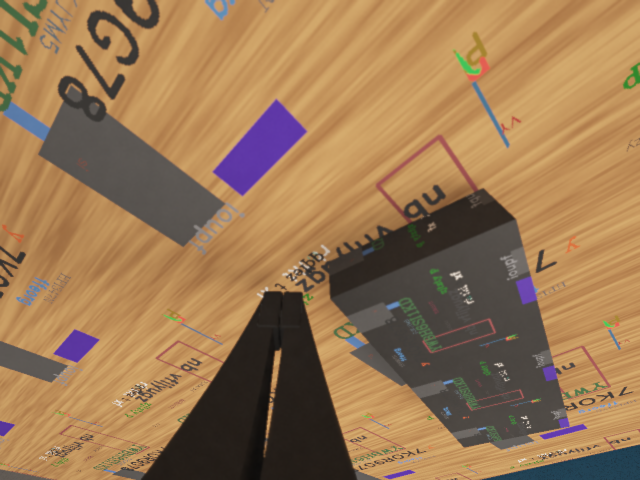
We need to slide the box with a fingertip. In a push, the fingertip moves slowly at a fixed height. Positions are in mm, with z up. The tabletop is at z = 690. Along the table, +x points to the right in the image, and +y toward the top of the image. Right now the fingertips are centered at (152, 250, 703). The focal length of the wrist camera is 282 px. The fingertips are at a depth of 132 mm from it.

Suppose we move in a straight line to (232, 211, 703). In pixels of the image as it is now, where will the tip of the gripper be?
(434, 351)

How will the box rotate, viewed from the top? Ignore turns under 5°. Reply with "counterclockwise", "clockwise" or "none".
clockwise
